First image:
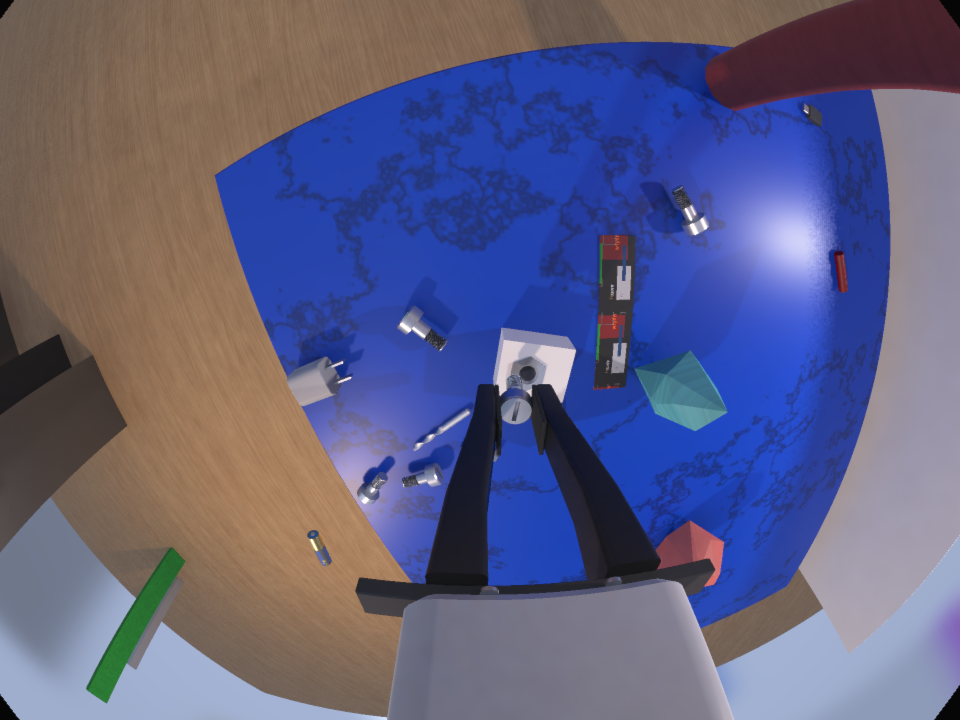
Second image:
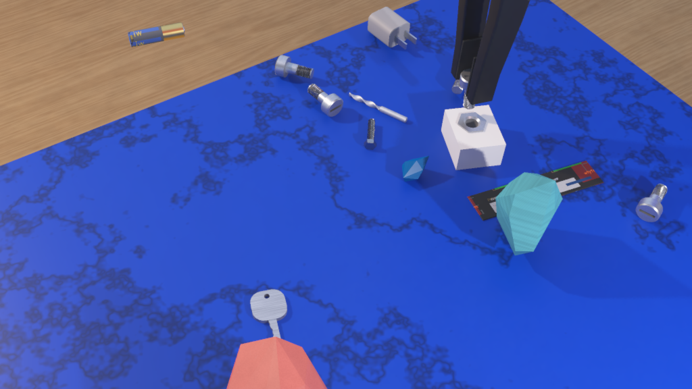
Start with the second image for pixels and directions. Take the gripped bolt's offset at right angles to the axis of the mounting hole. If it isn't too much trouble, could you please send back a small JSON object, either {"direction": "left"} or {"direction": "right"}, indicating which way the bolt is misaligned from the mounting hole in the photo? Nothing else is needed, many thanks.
{"direction": "left"}
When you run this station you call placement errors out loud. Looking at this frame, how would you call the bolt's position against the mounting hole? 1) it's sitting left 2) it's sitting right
1
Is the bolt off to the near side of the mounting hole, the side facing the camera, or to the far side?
far
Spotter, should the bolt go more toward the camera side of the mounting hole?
Yes
